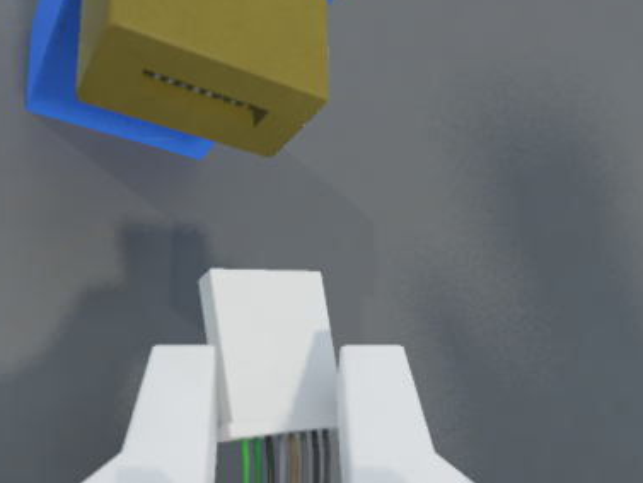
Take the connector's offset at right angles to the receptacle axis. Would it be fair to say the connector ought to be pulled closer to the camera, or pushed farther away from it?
pulled

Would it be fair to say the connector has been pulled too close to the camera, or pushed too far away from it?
pushed

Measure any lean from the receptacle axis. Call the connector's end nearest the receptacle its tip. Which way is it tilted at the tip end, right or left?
left

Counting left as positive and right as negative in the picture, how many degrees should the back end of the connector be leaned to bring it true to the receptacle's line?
9°

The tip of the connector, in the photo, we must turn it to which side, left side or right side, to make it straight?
right

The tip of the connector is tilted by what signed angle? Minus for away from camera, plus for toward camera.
+5°

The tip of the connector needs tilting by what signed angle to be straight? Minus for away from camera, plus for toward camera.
-5°

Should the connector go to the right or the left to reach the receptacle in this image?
The left

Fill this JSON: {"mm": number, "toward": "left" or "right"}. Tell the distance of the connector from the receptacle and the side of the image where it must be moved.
{"mm": 9.1, "toward": "left"}
